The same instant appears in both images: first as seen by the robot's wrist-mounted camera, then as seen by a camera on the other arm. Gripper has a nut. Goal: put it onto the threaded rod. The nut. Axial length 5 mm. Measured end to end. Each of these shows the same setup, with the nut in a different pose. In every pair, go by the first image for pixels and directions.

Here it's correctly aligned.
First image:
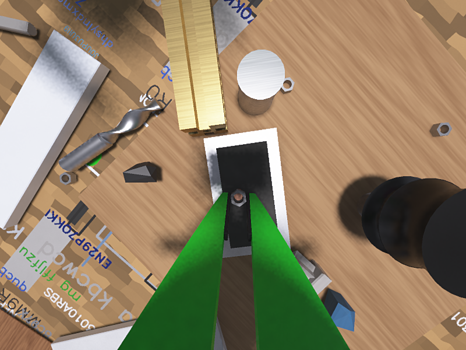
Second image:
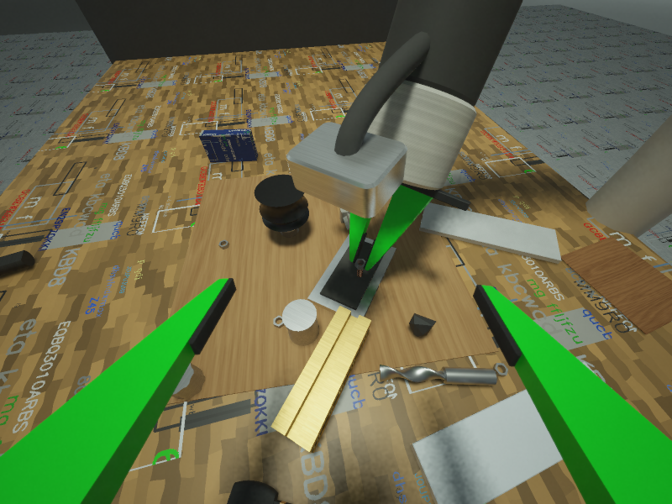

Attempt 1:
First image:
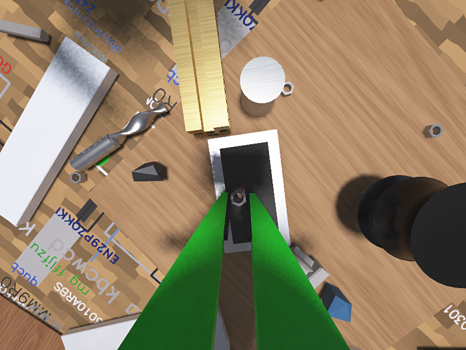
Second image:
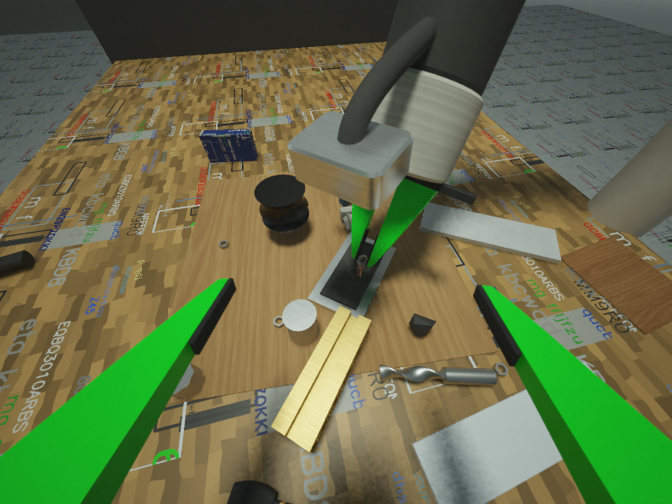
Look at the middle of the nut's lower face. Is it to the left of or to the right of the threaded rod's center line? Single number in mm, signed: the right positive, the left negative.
-1.8
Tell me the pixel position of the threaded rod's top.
(241, 194)
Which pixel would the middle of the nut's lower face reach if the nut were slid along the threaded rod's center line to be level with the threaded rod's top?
(238, 194)
